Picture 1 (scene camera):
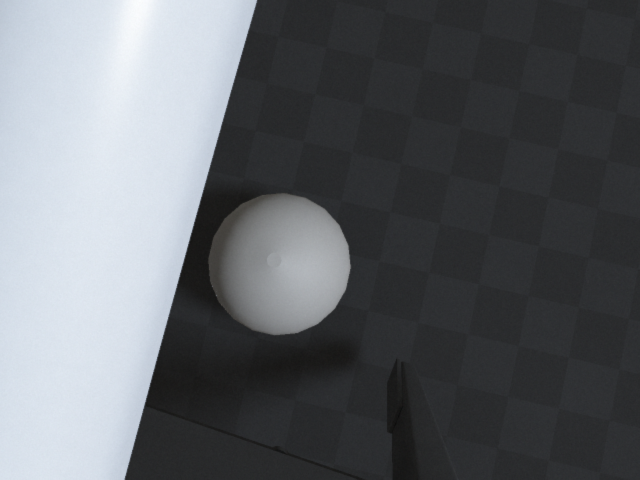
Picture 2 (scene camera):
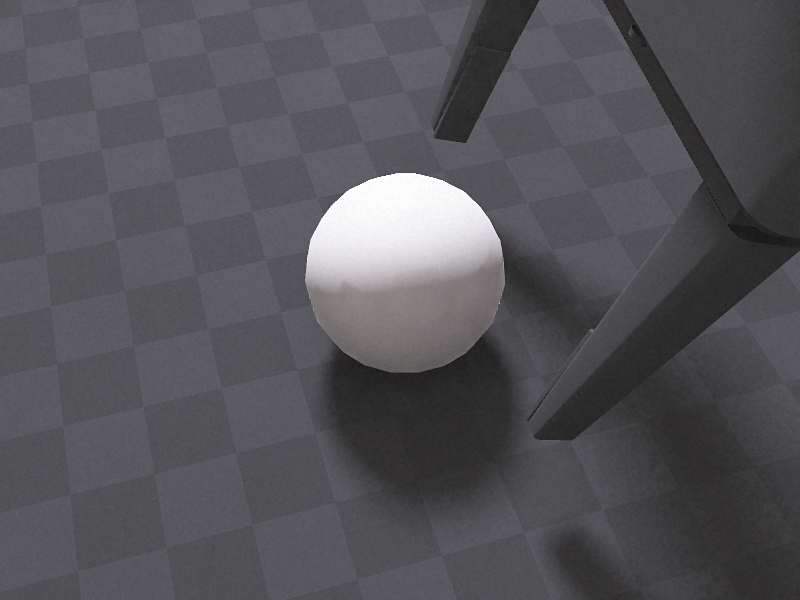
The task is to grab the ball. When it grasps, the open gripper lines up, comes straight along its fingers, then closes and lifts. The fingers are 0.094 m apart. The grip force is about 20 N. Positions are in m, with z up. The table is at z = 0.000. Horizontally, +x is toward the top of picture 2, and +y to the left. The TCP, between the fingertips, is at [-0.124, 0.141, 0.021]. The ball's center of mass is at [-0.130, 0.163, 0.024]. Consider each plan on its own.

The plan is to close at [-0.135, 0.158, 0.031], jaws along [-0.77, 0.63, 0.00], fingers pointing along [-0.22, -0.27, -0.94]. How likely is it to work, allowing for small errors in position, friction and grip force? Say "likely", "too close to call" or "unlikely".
likely

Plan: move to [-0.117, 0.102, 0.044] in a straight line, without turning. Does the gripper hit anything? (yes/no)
no

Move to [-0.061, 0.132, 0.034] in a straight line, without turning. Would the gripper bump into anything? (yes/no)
no

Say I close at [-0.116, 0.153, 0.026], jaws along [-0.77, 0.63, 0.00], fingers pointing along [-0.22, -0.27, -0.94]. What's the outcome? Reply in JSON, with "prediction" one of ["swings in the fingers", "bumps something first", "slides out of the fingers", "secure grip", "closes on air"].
{"prediction": "secure grip"}

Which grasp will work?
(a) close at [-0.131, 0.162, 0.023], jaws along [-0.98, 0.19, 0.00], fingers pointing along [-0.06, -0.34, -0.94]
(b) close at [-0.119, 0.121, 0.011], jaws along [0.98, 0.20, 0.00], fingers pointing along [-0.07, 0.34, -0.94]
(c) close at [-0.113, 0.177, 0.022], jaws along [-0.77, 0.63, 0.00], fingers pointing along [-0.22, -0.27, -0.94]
(a)

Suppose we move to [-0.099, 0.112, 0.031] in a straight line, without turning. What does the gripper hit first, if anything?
Nothing
